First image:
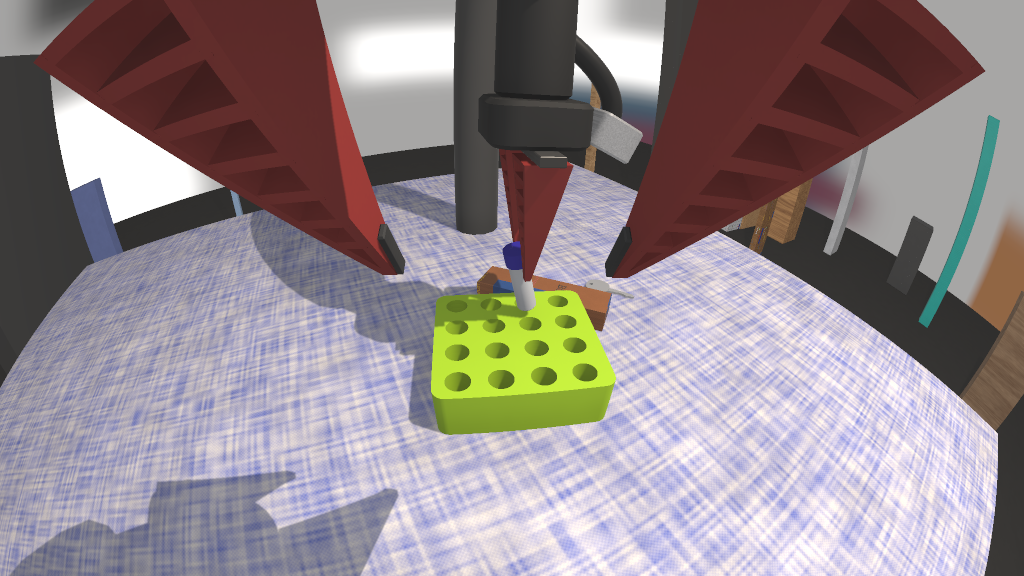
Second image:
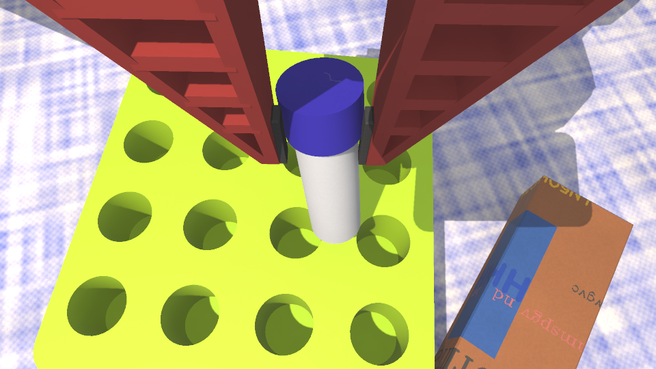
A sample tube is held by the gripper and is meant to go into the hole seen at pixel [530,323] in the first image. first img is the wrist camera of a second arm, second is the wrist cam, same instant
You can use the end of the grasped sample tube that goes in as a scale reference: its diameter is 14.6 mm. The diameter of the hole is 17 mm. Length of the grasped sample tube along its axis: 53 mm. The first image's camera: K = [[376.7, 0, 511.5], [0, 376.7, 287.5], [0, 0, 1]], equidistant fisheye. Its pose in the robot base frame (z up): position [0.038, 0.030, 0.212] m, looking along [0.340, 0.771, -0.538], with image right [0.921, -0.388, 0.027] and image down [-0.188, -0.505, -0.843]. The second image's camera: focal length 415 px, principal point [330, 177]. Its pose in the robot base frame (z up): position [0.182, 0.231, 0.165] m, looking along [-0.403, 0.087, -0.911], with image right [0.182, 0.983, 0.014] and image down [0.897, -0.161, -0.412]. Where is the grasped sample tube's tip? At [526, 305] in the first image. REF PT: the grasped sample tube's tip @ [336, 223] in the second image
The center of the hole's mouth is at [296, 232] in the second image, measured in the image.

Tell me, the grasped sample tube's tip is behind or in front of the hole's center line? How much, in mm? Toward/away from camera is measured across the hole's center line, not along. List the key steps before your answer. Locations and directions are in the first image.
The first image: leading end at [526, 305], hole at [530, 323]
The second image: leading end at [336, 223], hole at [296, 232]
Let g be the gap along the axis, d the offset away from the first image's camera, and s the offset to the right in the first image
s ≈ -3.6 mm
In the first image it looks 14.1 mm out along the axis: 0.79 g + 0.61 d = 14.1
In the second image it looks 12.1 mm across the axis (right is positive): 0.87 d - 0.5 s = 12.1
Solving: g = 8.7 mm, d = 11.8 mm
Answer: 11.8 mm behind
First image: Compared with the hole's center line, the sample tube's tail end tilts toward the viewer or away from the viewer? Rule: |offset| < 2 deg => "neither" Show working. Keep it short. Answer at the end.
If it were straight, the sample tube would be seen about 55° from end-on
It's seen about 47° from end-on
Its tail end leans 55 - 47 = 8° toward the viewer, so its leading end points away from the viewer
Answer: Toward
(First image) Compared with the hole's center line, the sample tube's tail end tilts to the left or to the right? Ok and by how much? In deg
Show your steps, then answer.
Leading end at [526, 305]
50 mm back along its center line: [515, 252]
If it were straight, that would be at [530, 246]
The difference has a component of 13.9 px to the left
At about 1.45 px/mm, that's 13.9 / 1.45 = 9.6 mm
Its tail end leans asin(9.6 / 50) = 11° that way, so its leading end points to the right
Answer: 11 deg left
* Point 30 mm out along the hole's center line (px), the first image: [532, 290]
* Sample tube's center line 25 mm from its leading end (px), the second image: [329, 171]
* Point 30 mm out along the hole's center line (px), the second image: [288, 197]
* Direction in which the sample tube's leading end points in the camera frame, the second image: [0.07, 0.61, 0.79]
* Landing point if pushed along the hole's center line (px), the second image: [335, 232]
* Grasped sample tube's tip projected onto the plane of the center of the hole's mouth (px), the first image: [526, 314]
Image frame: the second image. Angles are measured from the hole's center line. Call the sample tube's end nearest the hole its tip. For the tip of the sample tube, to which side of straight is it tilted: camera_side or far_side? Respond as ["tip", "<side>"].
["tip", "camera_side"]
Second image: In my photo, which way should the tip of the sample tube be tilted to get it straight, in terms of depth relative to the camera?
Away from the camera
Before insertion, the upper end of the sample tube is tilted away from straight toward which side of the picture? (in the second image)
Left
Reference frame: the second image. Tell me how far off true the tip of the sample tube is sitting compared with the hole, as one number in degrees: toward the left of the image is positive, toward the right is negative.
-4°
